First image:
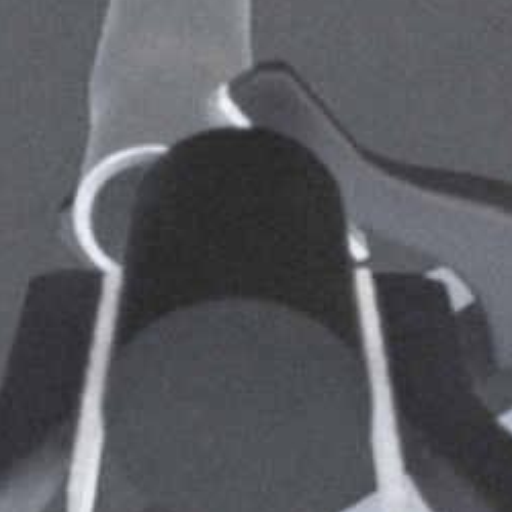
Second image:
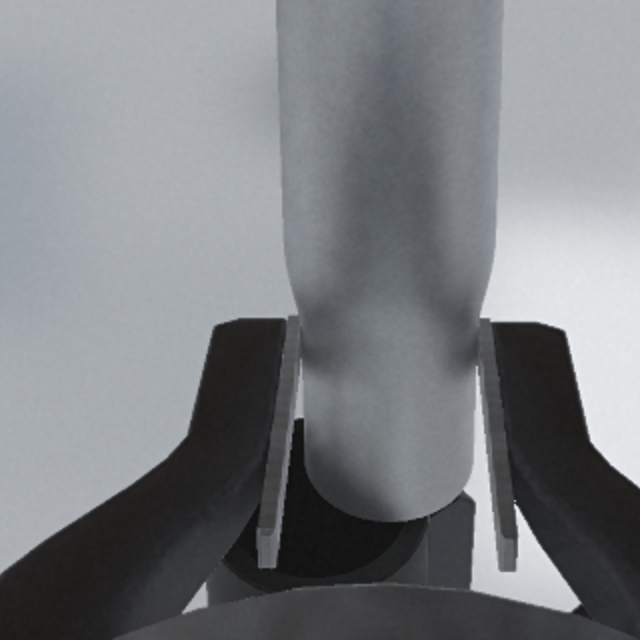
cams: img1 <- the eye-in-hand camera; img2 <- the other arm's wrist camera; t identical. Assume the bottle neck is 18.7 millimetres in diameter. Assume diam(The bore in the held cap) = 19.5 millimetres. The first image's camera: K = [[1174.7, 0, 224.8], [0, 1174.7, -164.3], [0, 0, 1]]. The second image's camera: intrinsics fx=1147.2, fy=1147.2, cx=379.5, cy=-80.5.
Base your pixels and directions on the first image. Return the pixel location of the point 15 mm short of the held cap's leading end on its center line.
(238, 307)

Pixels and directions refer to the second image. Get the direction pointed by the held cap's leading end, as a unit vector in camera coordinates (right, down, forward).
[0.02, -0.94, -0.33]

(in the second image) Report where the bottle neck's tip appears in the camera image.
(389, 456)

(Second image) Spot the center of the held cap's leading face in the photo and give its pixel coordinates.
(317, 498)

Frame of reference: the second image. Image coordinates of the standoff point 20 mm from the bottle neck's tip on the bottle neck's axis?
(389, 595)

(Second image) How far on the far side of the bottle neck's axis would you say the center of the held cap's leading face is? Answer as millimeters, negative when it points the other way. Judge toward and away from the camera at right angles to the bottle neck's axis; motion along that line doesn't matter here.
-5.0

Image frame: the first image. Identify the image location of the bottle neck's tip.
(156, 220)

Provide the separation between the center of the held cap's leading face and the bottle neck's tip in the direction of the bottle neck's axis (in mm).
0.6 mm

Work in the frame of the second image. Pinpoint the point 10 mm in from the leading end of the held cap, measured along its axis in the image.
(317, 568)

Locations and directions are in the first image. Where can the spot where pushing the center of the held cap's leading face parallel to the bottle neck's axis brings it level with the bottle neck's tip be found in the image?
(238, 217)

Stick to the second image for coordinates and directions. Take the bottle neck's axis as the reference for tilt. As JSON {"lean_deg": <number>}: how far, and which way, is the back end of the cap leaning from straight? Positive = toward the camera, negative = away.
{"lean_deg": -2}

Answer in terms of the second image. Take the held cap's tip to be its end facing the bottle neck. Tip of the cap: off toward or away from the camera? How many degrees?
Toward, 2°

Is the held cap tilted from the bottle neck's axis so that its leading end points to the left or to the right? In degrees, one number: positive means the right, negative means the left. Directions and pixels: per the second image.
+1

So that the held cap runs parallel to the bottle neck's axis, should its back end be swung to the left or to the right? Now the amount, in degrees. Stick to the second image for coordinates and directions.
Right, 1 degree

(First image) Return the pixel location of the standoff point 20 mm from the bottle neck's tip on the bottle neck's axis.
(141, 347)

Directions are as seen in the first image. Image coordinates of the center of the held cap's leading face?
(238, 220)

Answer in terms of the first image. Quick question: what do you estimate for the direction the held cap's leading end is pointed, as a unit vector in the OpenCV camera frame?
[0.01, -0.26, 0.96]

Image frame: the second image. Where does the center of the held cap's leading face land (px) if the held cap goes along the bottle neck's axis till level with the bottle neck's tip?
(317, 493)

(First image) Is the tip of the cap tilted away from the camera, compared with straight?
Yes

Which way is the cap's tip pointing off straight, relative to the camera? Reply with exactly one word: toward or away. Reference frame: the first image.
away
